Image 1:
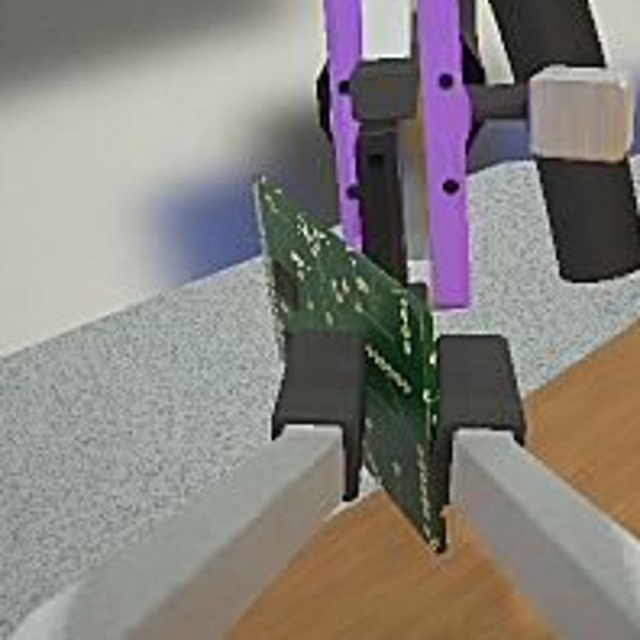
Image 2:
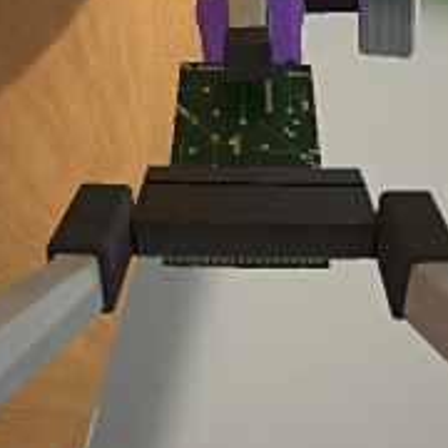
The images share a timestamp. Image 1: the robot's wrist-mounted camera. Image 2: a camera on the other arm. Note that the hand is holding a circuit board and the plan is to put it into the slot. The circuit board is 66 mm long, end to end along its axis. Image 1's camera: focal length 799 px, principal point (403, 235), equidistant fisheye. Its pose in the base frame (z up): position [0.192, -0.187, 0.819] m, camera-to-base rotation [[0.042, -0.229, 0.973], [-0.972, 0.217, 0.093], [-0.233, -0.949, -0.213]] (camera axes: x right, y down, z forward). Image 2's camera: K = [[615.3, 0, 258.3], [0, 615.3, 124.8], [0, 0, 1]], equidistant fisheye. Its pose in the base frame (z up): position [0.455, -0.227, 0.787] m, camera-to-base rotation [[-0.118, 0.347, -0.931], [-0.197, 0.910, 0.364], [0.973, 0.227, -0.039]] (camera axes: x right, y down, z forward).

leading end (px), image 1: (268, 269)
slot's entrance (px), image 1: (383, 255)
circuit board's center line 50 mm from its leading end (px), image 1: (380, 388)
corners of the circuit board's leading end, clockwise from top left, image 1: (250, 176), (258, 174), (286, 353), (278, 355)
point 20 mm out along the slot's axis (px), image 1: (379, 299)
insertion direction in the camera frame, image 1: [0.01, -0.36, 0.93]
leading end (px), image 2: (246, 267)
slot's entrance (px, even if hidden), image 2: (254, 183)
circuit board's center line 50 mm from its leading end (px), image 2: (245, 104)
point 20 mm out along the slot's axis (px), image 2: (253, 145)
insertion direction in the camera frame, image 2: [0.02, 0.37, -0.93]
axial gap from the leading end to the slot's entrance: 1.1 mm
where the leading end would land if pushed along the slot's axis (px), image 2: (246, 270)
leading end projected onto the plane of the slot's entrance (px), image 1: (269, 267)
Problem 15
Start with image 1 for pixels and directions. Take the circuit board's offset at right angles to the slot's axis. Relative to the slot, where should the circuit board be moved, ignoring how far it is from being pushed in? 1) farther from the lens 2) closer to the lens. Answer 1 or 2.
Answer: 2
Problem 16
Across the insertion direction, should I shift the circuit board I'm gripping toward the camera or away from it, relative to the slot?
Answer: I should shift it toward the camera.
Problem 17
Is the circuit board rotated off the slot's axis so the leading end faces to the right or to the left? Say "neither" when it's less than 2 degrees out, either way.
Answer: left
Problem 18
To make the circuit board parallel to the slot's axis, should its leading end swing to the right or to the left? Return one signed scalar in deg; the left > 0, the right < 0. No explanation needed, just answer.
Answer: -26.3
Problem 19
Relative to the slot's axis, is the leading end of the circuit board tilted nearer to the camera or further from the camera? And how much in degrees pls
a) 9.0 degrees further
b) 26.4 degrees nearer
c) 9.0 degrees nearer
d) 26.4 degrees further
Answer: a
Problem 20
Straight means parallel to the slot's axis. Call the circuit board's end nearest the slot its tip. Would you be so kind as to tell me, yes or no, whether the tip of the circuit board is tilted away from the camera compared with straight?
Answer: Yes
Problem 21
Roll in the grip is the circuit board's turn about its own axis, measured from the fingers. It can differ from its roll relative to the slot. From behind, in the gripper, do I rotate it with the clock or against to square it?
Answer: with
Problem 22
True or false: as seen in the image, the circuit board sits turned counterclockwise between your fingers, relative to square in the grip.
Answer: True
